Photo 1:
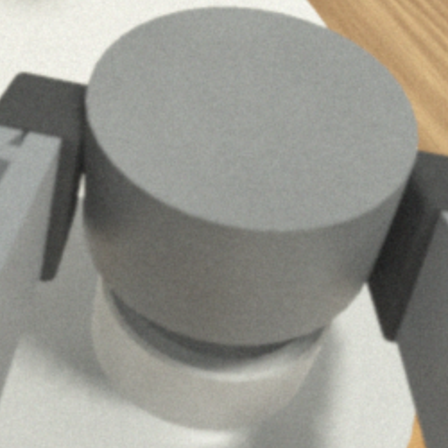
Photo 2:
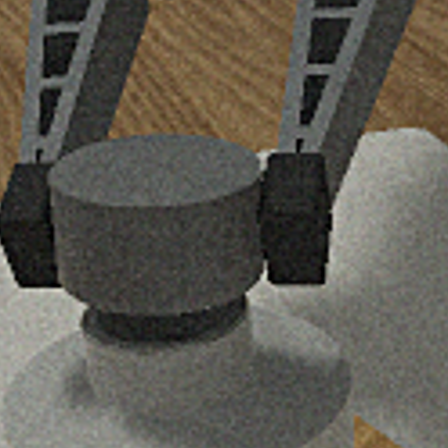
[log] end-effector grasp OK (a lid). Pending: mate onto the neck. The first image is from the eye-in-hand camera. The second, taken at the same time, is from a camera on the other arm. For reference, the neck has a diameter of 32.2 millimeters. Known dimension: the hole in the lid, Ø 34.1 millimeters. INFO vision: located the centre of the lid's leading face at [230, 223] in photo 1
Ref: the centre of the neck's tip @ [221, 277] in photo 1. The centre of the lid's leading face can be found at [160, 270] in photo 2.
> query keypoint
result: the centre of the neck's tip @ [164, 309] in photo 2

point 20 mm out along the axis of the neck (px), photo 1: [256, 171]
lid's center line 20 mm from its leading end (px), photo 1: [254, 105]
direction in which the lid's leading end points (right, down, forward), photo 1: [-0.11, 0.78, 0.62]
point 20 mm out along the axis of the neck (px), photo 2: [150, 213]
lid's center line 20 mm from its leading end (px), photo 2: [155, 169]
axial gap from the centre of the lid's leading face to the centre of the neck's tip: 9.1 mm
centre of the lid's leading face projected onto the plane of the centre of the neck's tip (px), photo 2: [166, 313]
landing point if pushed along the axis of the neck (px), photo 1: [216, 268]
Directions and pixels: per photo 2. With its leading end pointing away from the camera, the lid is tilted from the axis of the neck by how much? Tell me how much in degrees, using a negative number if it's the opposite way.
-1
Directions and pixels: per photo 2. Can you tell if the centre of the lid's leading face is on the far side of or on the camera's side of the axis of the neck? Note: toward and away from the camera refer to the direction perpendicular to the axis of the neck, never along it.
camera's side
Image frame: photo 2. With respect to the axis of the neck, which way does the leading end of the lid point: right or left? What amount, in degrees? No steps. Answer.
left, 5°
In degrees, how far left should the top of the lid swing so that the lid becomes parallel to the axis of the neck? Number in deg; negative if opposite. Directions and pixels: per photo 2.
5
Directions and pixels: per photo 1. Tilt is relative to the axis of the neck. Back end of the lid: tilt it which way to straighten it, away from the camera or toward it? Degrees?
Away from the camera, 3°
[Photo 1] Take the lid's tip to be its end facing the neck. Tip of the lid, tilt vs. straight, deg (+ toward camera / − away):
-3°
